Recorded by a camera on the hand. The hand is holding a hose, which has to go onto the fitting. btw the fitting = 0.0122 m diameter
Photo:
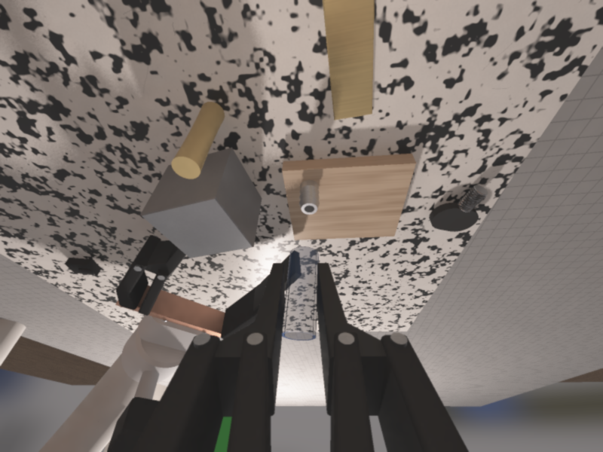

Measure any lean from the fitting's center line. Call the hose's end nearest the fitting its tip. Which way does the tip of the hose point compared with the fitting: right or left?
Right

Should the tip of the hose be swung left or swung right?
It should be swung left.

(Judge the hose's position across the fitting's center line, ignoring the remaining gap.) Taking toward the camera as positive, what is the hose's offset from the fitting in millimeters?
-3.6 mm

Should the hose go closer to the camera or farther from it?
Closer

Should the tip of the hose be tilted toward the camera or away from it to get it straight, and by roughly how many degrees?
Away from the camera, 3°

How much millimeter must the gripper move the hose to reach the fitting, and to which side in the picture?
2.6 mm to the right

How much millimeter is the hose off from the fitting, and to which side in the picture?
2.6 mm to the left

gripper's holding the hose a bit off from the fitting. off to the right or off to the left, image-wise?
to the left
